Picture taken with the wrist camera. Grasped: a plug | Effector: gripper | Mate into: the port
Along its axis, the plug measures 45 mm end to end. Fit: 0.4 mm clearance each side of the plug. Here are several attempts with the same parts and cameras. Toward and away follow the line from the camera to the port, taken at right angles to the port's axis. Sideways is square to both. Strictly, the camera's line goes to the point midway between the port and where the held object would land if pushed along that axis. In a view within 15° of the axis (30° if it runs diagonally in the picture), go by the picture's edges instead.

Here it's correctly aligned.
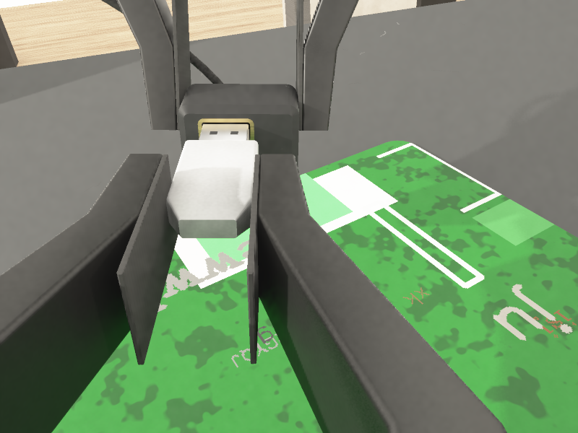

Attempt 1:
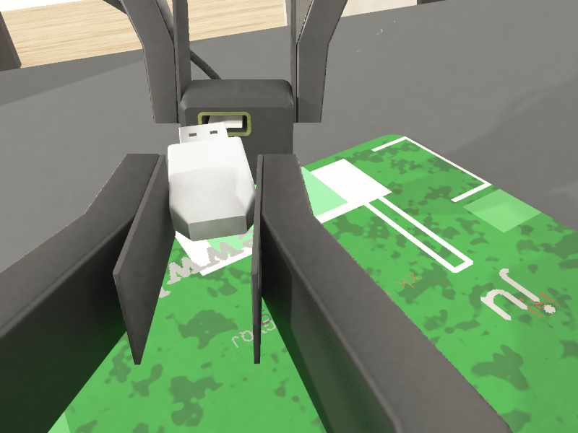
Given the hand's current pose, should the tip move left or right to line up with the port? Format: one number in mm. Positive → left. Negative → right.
-5.2
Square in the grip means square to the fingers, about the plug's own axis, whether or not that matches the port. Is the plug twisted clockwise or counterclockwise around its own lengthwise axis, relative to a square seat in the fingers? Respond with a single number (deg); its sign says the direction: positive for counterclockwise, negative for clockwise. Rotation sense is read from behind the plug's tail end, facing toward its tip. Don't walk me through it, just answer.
3

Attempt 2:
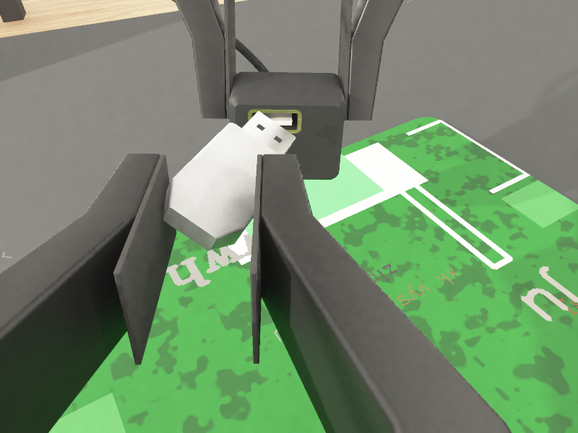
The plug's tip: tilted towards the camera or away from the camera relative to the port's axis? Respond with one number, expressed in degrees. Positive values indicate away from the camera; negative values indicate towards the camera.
1
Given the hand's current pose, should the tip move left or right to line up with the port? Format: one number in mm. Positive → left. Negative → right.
-0.1
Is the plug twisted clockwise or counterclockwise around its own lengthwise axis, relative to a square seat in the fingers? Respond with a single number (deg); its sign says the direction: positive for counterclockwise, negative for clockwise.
-28

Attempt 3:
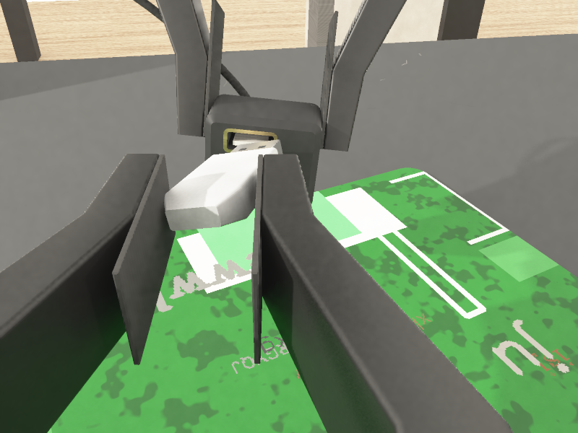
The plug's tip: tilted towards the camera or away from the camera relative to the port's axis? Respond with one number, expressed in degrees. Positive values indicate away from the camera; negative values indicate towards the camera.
4
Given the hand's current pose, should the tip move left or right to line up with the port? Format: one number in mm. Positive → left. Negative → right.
3.2
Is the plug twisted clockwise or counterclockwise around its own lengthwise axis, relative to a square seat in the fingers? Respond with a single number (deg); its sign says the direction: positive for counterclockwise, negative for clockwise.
12

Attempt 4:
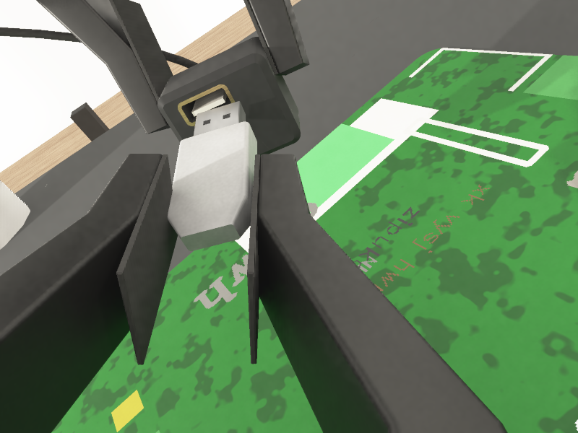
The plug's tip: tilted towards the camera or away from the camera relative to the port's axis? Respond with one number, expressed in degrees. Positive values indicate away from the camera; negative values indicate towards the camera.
-9
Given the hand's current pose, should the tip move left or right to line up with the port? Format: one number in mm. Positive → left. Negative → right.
4.2
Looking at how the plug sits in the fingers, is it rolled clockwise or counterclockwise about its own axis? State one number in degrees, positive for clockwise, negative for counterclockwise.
-18

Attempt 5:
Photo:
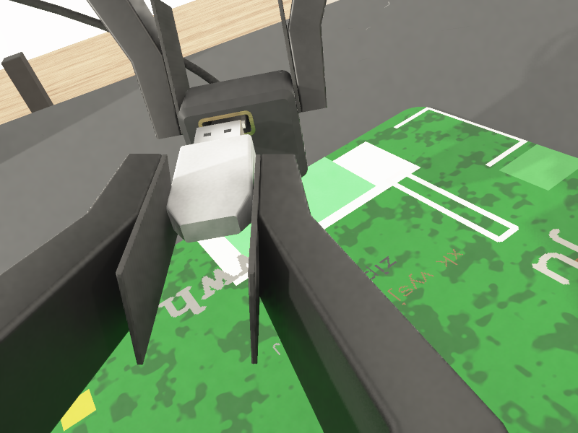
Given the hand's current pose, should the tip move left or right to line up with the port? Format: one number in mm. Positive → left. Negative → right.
-1.5
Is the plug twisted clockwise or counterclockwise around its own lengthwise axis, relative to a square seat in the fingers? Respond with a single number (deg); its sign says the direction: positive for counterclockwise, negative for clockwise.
10

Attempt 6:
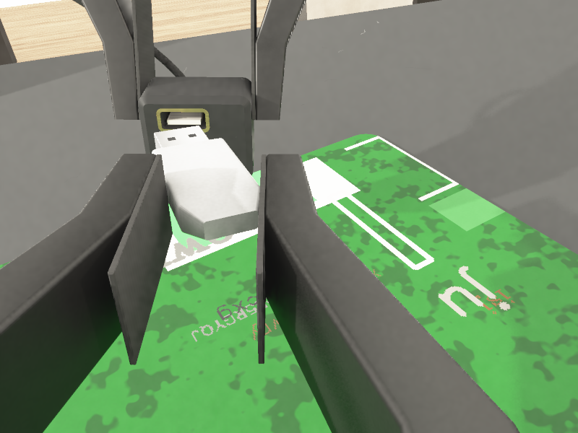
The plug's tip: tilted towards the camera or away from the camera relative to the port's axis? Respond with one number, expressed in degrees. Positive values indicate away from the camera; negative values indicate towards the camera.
10
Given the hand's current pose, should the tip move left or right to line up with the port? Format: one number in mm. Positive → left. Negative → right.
0.1
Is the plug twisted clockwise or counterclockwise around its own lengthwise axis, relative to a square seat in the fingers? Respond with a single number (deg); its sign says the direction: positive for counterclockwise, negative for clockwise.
0

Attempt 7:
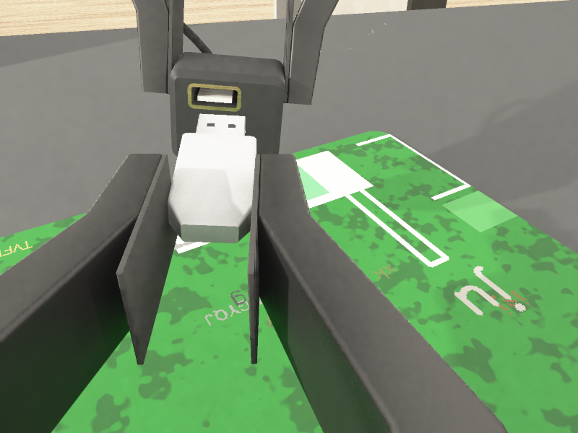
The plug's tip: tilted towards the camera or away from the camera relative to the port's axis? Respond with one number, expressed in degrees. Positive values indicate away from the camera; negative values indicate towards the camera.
-5
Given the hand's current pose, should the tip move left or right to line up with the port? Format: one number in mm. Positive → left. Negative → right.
3.6
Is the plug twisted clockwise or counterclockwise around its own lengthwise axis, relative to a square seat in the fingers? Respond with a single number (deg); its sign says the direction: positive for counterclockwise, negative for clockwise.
-4
